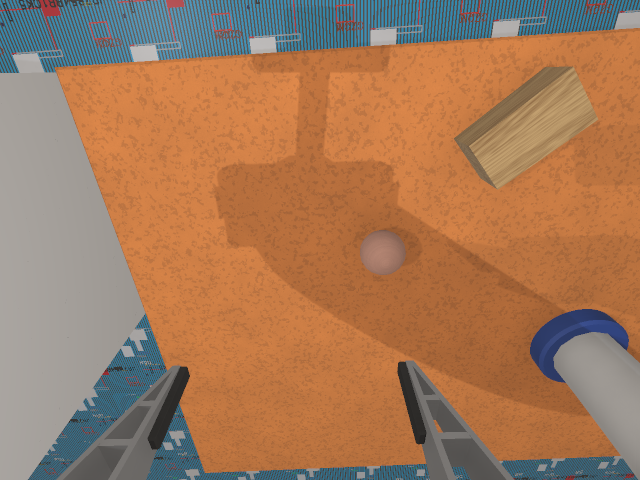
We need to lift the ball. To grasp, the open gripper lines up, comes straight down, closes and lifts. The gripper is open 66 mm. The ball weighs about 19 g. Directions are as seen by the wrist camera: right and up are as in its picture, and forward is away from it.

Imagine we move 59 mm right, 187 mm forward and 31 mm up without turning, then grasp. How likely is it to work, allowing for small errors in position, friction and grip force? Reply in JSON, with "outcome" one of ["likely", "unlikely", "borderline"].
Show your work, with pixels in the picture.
Open fingertips: [340, 251] and [415, 249]
Their height above the table: 20 mm
Way in: clear.
The fingers overlap it by 19 mm from their tips.
Width at the pads: 39 mm
Once gripped, the pads press on it about 5° from head-on.
Weight: about 19 g
Center of mass: [382, 252], 2 mm horizontally from the middle of where it's gripped
The pads can hold that.
Answer: {"outcome": "likely"}
